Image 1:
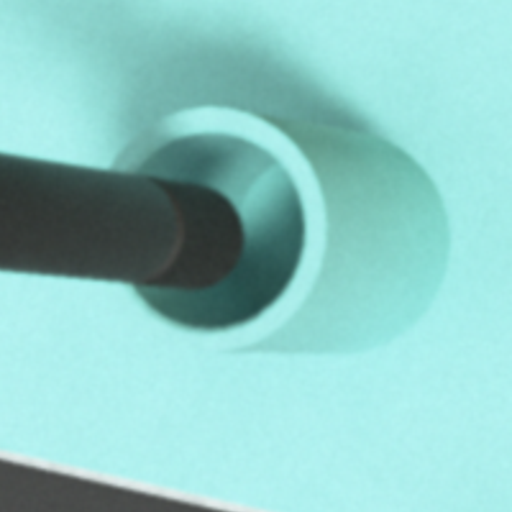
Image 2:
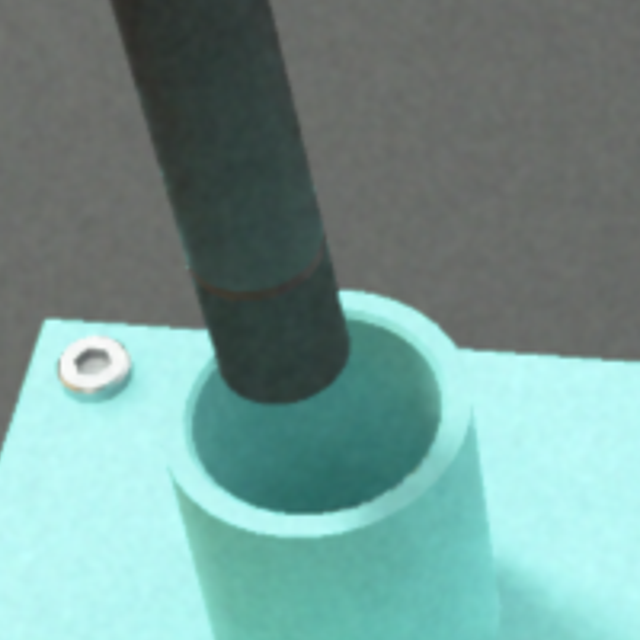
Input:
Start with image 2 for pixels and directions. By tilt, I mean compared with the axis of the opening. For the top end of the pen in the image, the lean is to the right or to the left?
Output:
left

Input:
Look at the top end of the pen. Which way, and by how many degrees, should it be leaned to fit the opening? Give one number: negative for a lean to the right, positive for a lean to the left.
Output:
-2°

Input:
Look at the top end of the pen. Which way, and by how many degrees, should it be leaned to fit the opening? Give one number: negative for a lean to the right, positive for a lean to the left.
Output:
-2°

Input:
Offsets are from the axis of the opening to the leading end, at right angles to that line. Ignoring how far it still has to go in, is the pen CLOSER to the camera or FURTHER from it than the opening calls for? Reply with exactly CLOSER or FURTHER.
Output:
FURTHER

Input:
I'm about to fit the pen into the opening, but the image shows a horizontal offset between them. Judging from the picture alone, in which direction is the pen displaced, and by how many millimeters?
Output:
Left, 1.3 mm.

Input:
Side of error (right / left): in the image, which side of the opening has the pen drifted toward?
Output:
Left
